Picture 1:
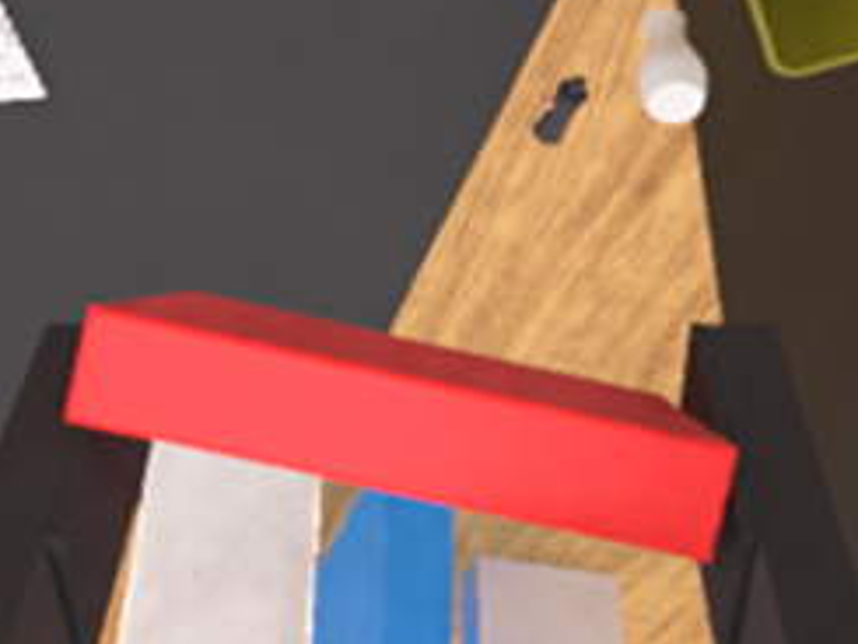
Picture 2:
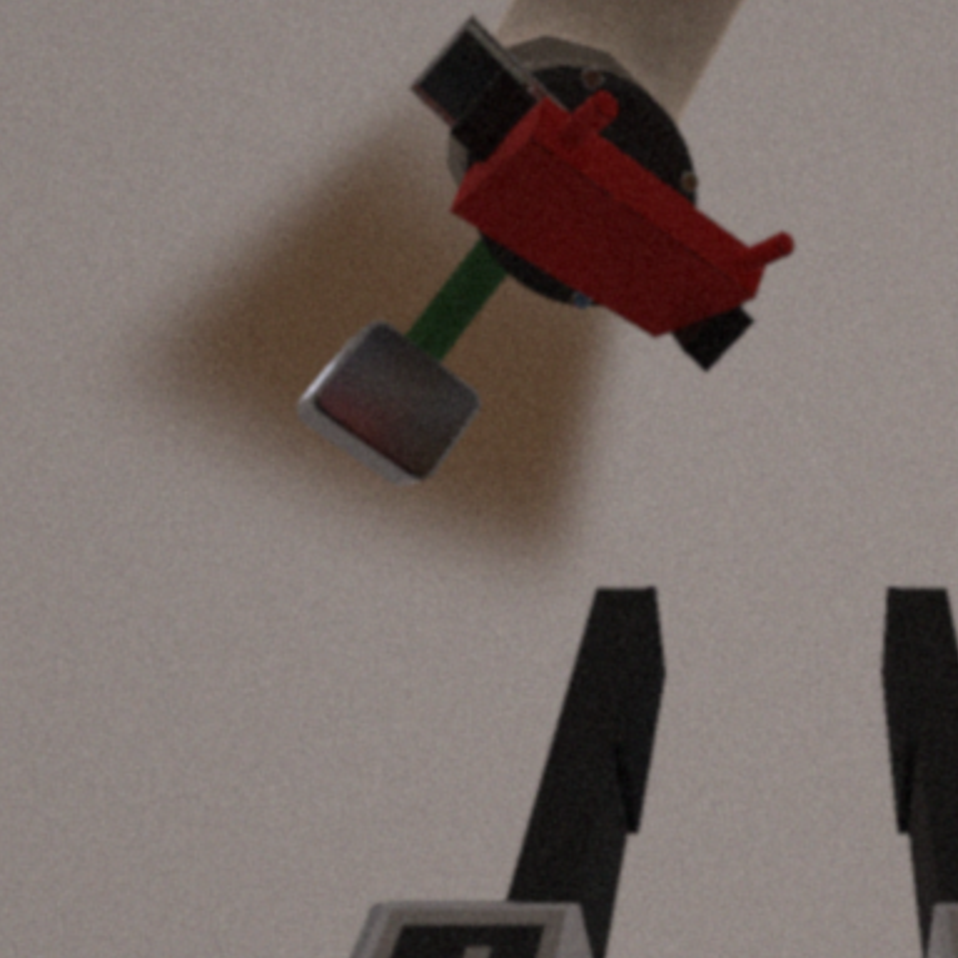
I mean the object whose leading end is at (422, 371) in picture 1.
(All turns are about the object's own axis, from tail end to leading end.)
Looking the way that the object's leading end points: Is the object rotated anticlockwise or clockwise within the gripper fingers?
Clockwise
